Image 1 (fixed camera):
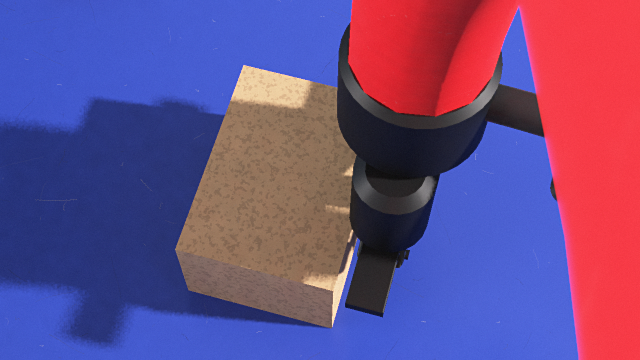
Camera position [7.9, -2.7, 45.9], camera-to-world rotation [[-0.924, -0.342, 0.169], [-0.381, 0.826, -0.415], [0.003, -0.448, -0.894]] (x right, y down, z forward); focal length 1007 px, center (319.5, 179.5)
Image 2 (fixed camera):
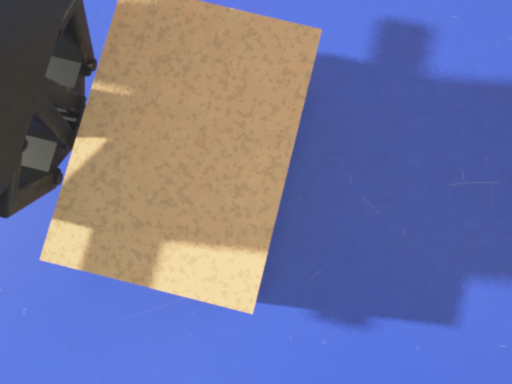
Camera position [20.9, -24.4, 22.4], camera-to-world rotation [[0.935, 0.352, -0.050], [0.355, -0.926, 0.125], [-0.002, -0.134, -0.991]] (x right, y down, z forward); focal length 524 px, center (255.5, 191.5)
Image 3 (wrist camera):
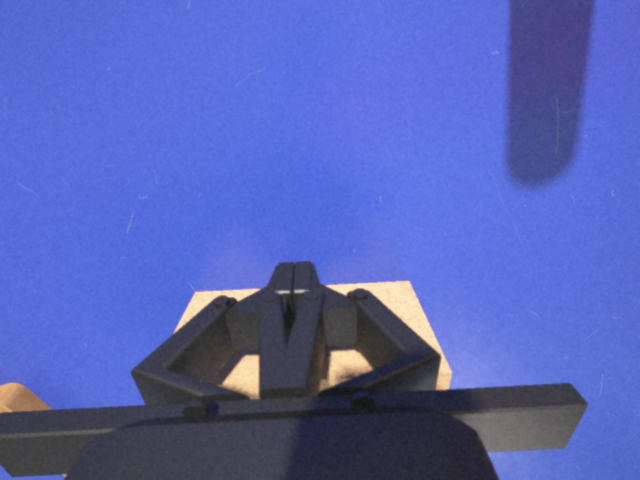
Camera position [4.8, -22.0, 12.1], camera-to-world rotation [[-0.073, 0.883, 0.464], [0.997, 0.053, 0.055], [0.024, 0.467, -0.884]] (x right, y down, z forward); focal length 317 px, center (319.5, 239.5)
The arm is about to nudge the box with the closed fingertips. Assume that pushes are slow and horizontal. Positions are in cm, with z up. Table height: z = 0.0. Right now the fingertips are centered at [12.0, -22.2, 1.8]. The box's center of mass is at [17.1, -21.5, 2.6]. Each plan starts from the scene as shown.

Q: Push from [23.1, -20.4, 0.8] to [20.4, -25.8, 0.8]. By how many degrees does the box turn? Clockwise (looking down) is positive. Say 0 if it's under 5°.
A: 18

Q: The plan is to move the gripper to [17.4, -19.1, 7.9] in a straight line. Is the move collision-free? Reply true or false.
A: false

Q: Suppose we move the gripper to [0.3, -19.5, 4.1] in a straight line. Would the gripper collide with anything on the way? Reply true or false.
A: false

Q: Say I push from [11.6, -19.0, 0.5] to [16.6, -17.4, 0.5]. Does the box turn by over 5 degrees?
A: Yes.
